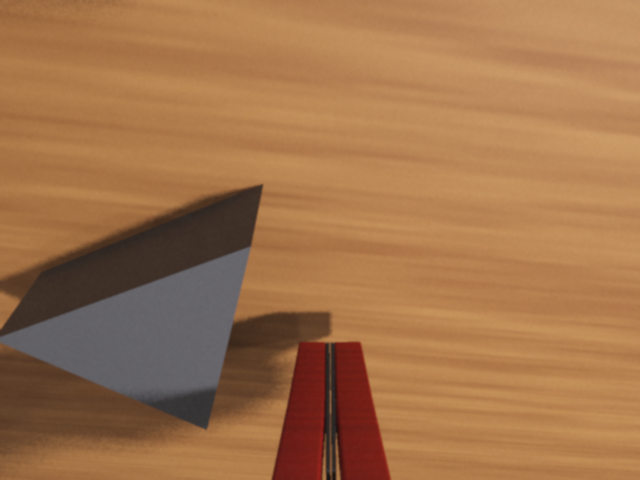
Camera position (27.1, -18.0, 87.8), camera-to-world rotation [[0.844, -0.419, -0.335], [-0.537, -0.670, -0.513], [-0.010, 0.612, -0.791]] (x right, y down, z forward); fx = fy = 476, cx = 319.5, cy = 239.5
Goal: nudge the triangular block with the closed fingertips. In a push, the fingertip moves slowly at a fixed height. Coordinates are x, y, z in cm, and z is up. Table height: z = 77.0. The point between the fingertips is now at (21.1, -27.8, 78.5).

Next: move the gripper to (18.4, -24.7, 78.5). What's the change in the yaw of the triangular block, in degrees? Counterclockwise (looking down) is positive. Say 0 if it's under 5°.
0

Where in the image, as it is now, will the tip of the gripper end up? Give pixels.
(191, 326)

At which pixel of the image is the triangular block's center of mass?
(162, 313)

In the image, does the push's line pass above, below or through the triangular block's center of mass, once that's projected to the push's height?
Through it
